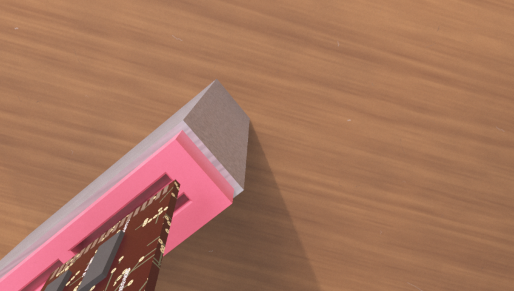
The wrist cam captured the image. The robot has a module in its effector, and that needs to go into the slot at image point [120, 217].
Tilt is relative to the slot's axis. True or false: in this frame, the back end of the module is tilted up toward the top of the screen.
False

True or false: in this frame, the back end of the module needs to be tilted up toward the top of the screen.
True

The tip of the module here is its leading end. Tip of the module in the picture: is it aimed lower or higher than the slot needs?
higher

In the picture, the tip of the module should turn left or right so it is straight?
right

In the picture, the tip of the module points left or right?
left

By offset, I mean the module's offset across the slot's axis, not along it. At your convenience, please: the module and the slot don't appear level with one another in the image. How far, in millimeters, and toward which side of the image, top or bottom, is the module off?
Toward the top, 9.7 mm

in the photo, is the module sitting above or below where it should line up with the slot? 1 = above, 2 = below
1

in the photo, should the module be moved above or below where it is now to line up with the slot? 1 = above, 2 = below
2

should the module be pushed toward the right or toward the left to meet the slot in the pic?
toward the left

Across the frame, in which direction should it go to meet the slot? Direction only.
left

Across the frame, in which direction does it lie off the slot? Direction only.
right
